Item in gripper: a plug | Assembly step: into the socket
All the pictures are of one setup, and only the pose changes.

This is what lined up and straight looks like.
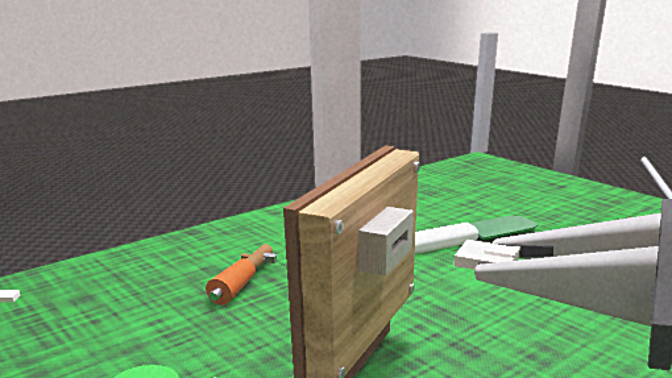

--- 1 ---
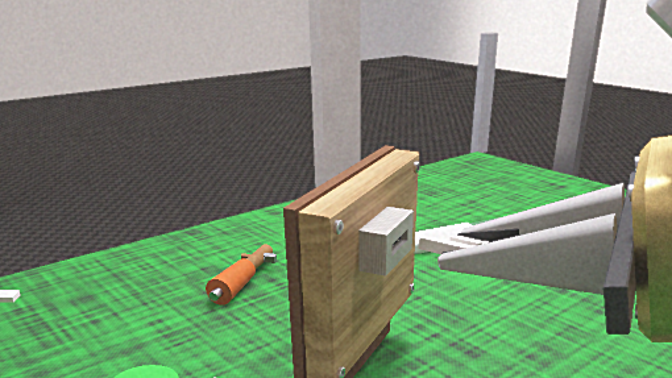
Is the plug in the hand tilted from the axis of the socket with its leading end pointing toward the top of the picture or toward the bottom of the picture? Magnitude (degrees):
4 degrees up

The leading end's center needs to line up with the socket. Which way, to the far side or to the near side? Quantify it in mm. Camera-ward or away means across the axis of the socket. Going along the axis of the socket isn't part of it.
5.8 mm to the far side

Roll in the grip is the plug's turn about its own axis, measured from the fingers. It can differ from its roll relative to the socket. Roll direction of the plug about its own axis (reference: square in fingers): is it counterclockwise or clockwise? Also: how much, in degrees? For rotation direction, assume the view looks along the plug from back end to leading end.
12 degrees clockwise

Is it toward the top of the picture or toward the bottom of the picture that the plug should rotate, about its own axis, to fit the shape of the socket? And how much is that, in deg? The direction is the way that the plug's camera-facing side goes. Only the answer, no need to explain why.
11 degrees down

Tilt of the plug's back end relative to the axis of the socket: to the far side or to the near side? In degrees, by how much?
8 degrees to the near side

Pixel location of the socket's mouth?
(400, 242)

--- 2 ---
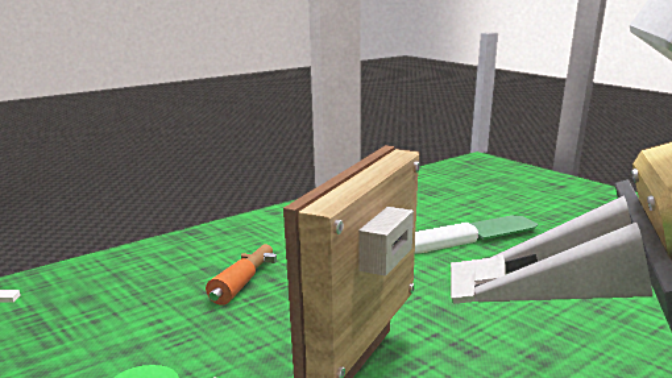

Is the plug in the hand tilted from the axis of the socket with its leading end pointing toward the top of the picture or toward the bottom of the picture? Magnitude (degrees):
17 degrees down

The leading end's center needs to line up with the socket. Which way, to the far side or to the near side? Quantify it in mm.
5.7 mm to the near side

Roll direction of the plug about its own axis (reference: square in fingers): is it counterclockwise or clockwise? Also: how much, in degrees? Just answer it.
31 degrees counterclockwise

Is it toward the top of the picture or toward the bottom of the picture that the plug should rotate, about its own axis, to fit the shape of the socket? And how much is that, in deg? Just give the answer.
31 degrees up

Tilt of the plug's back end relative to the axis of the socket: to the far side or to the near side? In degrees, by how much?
4 degrees to the far side

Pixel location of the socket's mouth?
(400, 242)

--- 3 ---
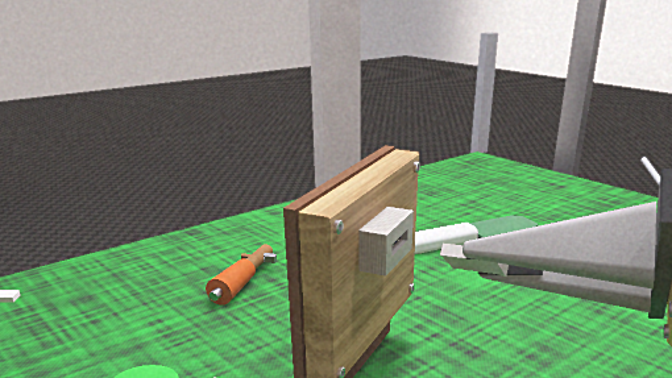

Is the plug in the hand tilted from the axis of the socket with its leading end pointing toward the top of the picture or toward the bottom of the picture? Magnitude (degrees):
3 degrees down

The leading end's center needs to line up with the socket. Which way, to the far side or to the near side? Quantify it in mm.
12.9 mm to the far side

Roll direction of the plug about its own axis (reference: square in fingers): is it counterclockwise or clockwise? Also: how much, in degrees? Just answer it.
0 degrees

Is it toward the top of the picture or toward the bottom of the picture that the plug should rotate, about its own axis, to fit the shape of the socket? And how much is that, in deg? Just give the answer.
39 degrees down

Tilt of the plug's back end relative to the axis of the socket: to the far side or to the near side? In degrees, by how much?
4 degrees to the near side

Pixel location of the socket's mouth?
(400, 242)

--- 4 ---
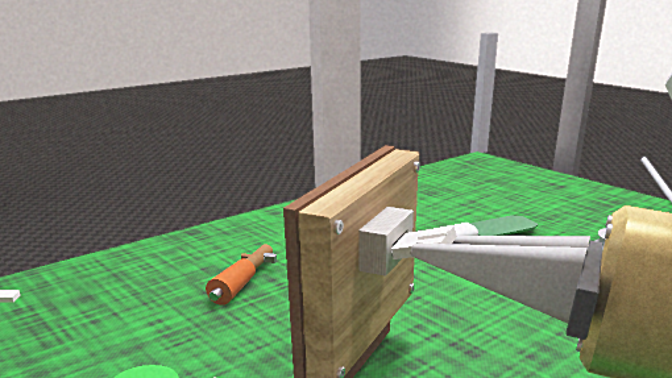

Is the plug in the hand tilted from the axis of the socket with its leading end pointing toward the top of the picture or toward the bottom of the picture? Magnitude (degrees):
16 degrees down

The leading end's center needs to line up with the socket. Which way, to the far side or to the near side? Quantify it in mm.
2.5 mm to the far side

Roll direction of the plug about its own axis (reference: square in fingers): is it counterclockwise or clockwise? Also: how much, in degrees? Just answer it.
14 degrees counterclockwise

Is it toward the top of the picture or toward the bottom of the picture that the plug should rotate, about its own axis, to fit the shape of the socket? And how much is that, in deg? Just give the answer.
1 degree up

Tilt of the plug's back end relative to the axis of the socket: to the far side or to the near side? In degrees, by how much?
7 degrees to the near side

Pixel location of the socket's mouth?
(400, 242)

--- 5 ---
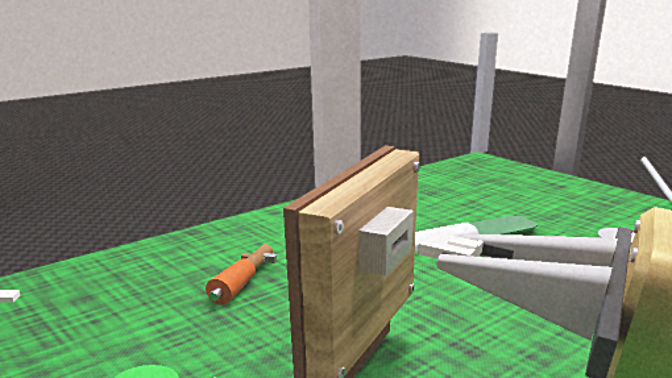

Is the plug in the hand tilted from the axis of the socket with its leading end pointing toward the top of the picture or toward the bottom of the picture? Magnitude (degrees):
3 degrees up

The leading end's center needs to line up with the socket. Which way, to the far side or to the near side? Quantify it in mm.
3.0 mm to the near side

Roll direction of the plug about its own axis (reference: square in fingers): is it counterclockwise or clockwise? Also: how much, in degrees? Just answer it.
0 degrees

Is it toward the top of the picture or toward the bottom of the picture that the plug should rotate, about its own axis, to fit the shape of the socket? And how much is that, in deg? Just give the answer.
3 degrees down

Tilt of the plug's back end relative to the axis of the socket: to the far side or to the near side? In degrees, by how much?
1 degree to the near side

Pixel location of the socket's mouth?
(400, 242)
